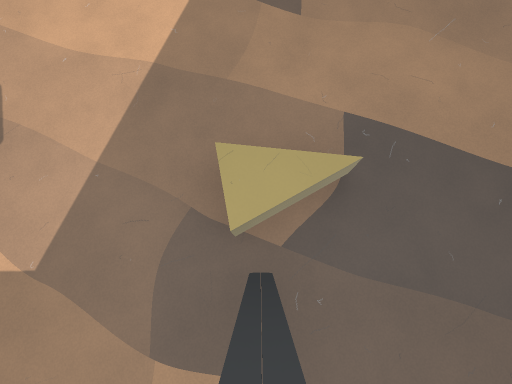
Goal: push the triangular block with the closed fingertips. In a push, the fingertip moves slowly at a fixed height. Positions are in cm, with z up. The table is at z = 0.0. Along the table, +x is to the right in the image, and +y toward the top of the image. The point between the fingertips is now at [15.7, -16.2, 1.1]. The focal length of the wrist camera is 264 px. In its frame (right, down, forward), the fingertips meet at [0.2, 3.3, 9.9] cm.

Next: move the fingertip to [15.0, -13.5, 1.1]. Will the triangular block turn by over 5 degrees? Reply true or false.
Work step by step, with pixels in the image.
The push goes from [260, 279] to [242, 207].
In the image, it goes mostly up.
The center of mass is at [269, 182].
The push's line passes left of the center of mass.
Pushing up, left of the center of mass, turns it clockwise.
Answer: true
